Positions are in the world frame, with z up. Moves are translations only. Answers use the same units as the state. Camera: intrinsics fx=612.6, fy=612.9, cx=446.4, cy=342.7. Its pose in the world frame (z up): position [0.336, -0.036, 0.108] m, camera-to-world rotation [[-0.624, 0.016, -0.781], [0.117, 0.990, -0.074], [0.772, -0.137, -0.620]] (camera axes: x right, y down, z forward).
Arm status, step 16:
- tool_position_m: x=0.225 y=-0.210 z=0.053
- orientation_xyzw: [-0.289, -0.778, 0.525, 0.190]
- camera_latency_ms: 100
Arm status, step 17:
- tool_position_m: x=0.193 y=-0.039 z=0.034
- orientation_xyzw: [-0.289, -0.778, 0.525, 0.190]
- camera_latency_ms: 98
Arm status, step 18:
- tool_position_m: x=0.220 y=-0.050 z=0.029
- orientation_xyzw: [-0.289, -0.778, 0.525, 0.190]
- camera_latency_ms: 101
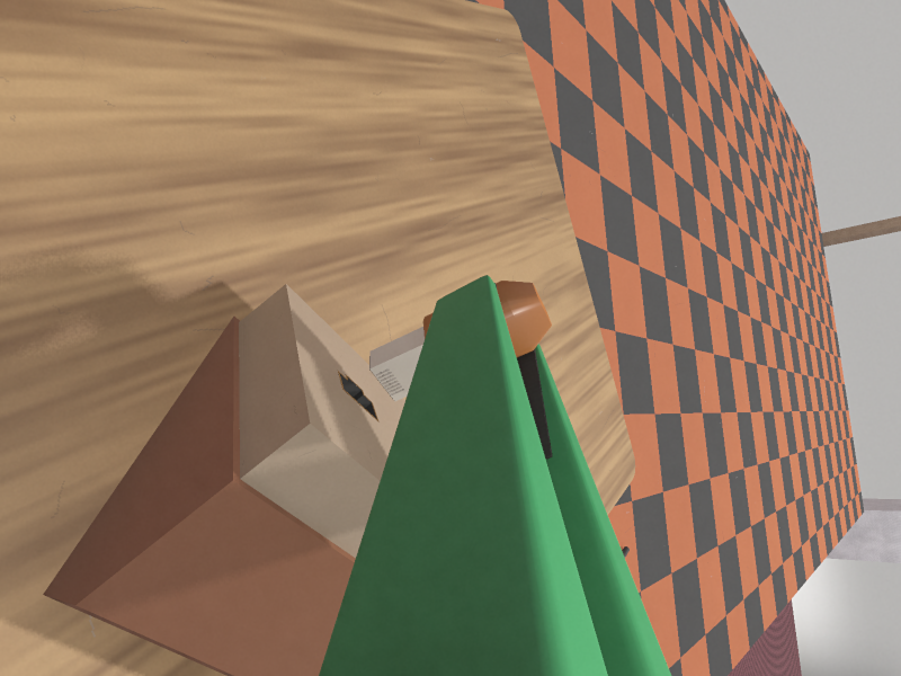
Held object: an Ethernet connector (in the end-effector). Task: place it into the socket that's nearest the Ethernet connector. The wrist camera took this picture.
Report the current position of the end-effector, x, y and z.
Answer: x=0.220 y=-0.050 z=0.029

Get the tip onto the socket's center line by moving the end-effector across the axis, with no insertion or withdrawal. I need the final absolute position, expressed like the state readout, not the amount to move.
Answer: x=0.220 y=-0.050 z=0.029
